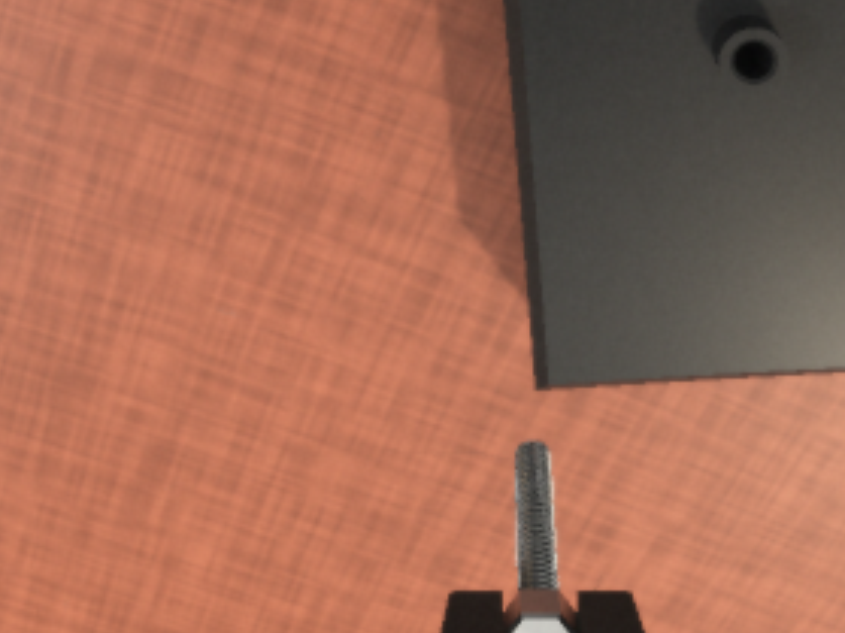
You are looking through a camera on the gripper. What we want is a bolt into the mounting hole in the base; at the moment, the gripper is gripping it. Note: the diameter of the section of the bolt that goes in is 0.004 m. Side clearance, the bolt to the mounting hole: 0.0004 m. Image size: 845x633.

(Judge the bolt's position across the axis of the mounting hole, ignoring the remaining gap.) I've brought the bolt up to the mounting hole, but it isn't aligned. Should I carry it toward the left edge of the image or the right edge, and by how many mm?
The right edge, 34.8 mm
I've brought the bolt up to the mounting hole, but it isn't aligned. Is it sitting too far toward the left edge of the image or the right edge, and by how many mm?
The left edge, 34.8 mm
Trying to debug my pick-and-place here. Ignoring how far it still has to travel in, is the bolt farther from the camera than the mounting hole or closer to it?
Farther
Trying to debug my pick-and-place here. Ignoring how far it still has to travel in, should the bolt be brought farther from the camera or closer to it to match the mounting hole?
Closer
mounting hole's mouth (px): (754, 61)
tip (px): (532, 454)
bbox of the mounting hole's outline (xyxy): [734, 42, 773, 80]
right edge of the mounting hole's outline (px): (773, 57)
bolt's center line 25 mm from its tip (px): (538, 598)
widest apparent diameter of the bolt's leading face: 35 px
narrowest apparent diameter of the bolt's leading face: 29 px
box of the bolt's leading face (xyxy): [514, 439, 549, 468]
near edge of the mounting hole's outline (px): (750, 43)
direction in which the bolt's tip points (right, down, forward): [0.00, -0.62, 0.78]
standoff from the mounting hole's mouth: 33.0 mm
